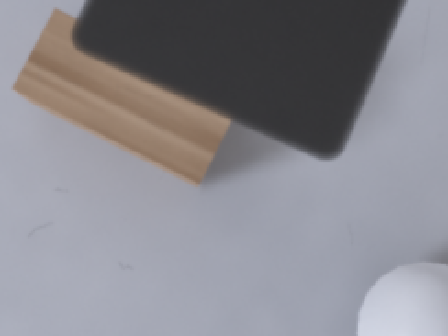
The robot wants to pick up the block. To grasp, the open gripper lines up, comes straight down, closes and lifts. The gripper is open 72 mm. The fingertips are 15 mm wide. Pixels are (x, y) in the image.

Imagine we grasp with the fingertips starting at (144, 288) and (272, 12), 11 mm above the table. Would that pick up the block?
Yes
